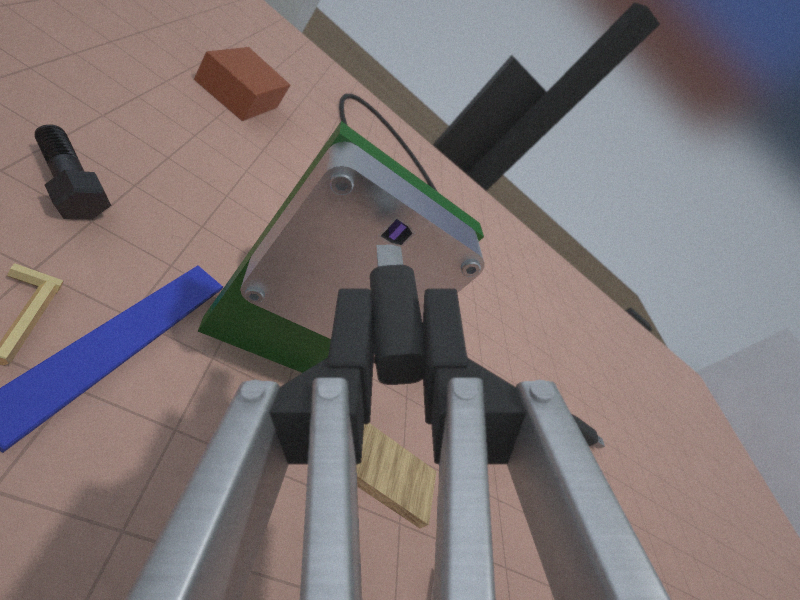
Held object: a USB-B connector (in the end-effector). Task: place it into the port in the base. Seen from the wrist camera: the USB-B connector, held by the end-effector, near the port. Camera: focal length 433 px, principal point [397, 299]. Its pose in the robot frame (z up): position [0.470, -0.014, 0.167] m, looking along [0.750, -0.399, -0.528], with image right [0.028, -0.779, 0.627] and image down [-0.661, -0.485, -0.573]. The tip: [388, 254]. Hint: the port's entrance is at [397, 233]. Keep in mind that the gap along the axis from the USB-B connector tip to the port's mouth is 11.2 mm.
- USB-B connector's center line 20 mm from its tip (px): [394, 301]
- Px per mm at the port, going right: 3.1
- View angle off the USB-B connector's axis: 41°
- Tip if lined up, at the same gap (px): [399, 255]
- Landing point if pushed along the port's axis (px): [388, 232]
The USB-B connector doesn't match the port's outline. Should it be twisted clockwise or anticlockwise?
clockwise
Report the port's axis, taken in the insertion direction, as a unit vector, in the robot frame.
[1.00, 0.09, 0.00]
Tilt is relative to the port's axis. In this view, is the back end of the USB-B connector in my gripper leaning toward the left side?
No
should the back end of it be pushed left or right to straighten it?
left
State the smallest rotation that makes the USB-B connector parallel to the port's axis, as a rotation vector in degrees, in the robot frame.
[0, 0, -4]
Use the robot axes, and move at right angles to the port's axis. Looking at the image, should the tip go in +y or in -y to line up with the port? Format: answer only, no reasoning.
-y
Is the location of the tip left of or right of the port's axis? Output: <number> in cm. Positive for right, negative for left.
-0.3
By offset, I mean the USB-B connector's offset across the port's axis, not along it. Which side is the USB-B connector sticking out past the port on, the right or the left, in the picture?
left
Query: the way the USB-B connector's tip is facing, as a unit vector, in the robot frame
[0.99, 0.15, 0.00]
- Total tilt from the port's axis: 4°
